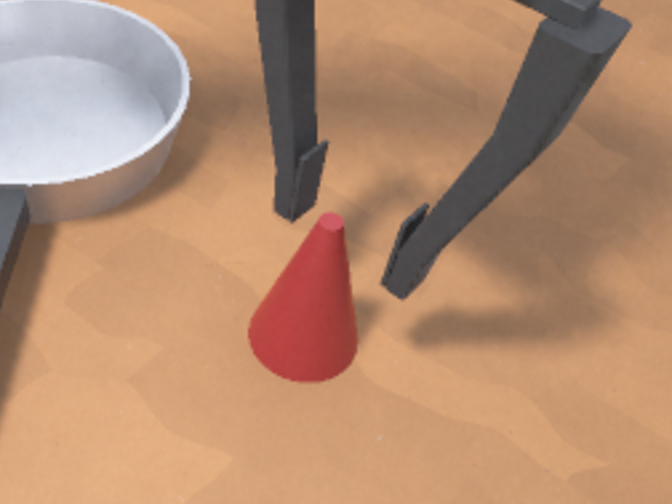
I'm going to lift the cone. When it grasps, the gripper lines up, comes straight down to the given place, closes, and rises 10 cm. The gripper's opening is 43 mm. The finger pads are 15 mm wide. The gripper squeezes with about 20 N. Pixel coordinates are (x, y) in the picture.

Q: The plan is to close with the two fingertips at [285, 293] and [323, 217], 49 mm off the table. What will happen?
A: It's held firmly, and lifts cleanly.
